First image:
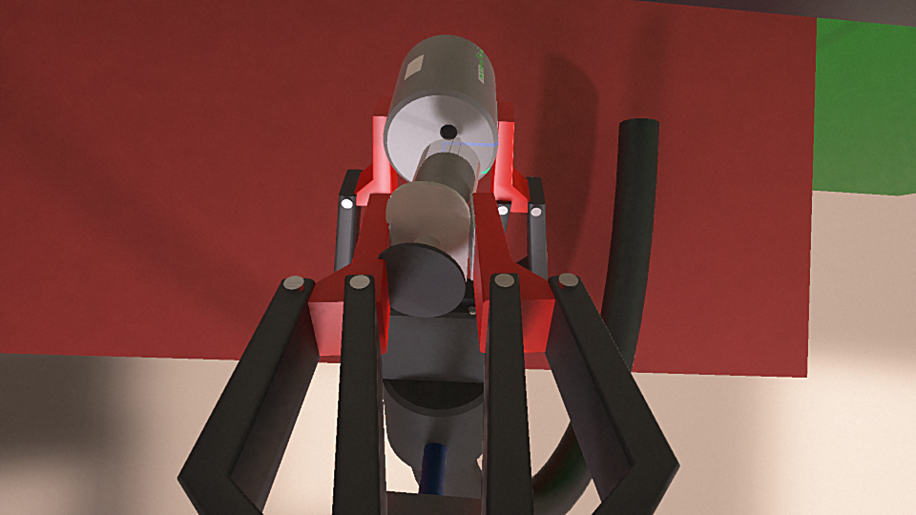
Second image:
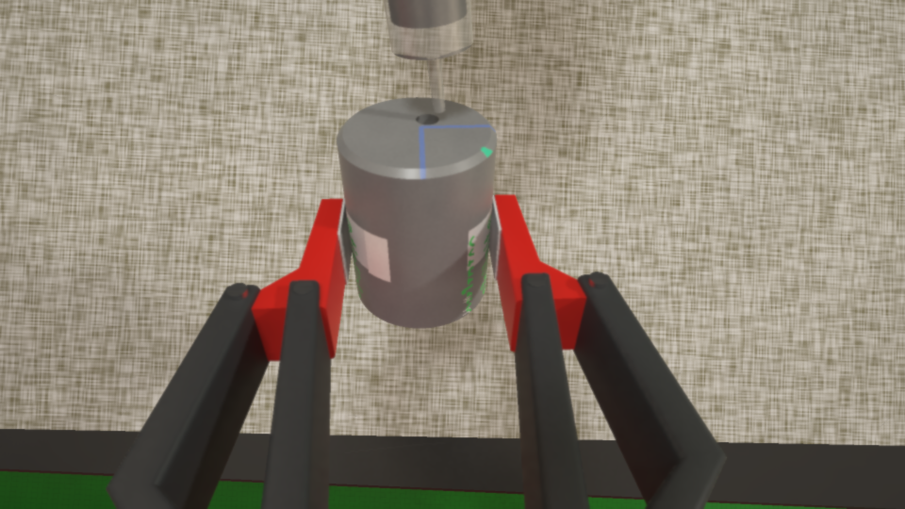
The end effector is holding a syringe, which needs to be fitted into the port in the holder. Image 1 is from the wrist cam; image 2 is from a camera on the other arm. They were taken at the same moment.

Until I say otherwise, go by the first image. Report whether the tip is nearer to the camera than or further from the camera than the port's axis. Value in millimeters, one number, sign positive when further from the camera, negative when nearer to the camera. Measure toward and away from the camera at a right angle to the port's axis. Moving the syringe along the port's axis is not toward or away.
1.3
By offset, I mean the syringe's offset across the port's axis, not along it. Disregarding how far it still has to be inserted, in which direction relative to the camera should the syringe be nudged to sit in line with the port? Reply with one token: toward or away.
toward
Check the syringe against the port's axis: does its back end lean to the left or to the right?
left
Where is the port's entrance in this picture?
(448, 132)
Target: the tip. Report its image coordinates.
(457, 140)
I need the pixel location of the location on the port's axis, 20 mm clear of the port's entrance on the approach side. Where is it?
(446, 160)
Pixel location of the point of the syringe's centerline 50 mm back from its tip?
(434, 222)
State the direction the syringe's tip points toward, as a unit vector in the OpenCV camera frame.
[0.13, -0.64, 0.76]
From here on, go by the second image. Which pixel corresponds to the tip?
(439, 110)
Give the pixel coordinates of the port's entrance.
(427, 119)
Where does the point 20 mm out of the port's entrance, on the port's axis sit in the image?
(426, 46)
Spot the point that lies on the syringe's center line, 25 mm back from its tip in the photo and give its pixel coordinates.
(428, 14)
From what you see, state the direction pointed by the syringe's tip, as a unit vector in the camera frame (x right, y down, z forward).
[0.09, 0.75, 0.65]
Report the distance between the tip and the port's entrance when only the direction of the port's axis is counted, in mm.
3.4 mm
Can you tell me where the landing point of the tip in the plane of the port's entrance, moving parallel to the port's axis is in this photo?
(439, 121)
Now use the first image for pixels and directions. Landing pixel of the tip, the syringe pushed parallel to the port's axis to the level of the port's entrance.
(457, 136)
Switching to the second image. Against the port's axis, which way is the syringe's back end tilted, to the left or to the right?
left
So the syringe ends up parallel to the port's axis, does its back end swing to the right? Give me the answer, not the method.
yes
